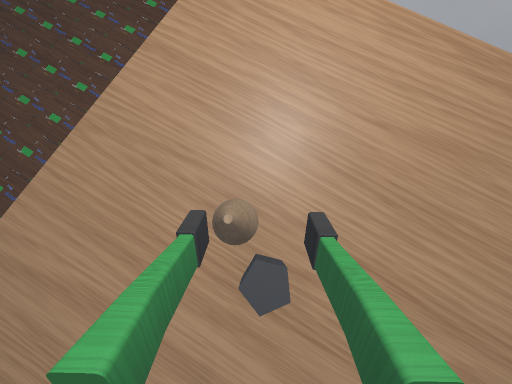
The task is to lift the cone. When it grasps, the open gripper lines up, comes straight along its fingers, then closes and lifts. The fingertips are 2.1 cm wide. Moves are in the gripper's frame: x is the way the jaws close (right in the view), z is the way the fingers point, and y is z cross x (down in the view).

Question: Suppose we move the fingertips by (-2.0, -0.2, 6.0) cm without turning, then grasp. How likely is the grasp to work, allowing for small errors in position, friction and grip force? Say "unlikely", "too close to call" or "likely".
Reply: unlikely
